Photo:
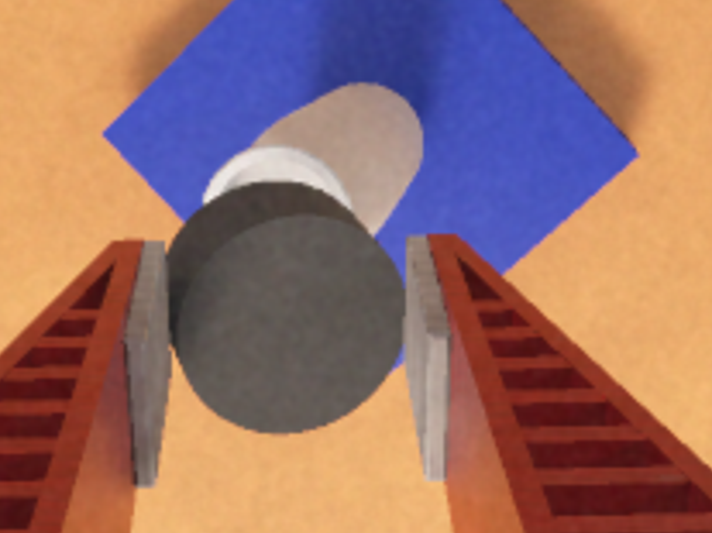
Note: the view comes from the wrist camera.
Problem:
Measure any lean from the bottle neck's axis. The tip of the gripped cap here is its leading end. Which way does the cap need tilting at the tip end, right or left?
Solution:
Right
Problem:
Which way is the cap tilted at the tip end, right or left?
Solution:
Left
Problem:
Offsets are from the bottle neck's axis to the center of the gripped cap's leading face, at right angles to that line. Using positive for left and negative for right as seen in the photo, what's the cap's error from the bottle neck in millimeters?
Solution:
-4 mm
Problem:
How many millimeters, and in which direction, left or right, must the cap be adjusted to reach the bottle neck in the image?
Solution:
4 mm, left
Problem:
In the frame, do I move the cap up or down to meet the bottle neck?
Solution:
up
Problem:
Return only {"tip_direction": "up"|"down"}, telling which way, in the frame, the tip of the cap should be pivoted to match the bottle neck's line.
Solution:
{"tip_direction": "down"}
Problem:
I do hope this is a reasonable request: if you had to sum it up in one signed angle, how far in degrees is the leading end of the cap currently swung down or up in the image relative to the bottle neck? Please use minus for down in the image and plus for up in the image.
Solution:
+11°
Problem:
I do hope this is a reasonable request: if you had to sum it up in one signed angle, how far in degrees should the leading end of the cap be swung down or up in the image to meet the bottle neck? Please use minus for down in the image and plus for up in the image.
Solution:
-11°
